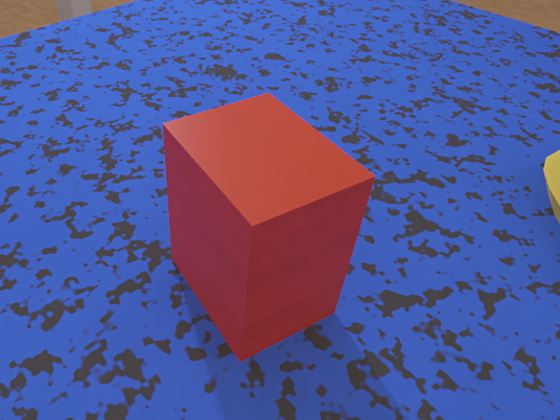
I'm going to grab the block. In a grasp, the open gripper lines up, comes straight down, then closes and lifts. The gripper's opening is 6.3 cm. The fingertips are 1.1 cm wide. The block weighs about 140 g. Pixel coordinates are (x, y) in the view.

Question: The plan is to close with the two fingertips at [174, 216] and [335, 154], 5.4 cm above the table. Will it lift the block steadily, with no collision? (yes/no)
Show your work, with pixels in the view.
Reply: Way in: clear.
The fingers overlap it by 1.3 cm from their tips.
Width at the pads: 4.1 cm
Once gripped, the pads press on it head-on.
Weight: about 140 g
Center of mass: [254, 224], 0.2 cm horizontally from the middle of where it's gripped
The pads can hold that.
Answer: yes
